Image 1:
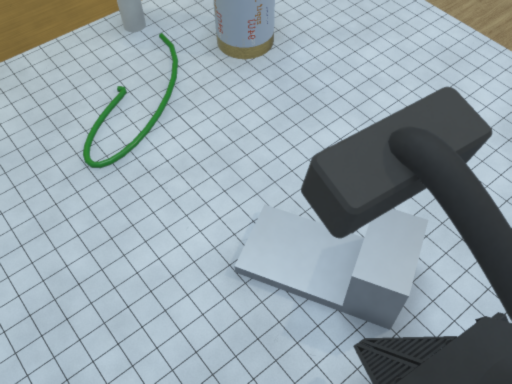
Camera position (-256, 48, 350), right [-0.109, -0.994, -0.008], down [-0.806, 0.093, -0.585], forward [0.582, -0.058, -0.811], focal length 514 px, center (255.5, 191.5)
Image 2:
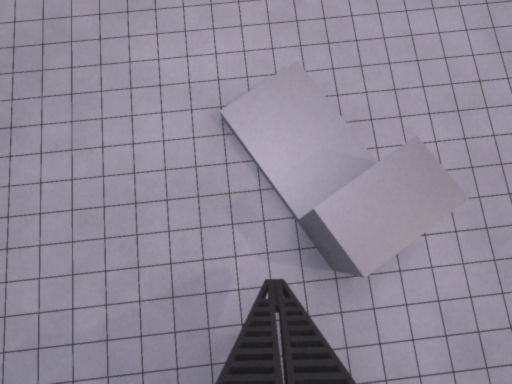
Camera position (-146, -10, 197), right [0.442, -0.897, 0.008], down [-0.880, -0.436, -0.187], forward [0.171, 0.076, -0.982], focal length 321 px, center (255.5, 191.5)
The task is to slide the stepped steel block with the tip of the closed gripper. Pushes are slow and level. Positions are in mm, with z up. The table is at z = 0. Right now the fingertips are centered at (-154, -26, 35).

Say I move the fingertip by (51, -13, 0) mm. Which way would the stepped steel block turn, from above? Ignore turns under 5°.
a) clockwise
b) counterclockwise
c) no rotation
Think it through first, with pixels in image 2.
The push goes from (274, 283) to (339, 200).
In image 2, it goes mostly up.
The center of mass is at (345, 187). Projected to the push's height, it's at (353, 182).
The push's line passes through the center of mass.
Pushing up, through the center of mass, slides it with almost no turn.
Answer: c
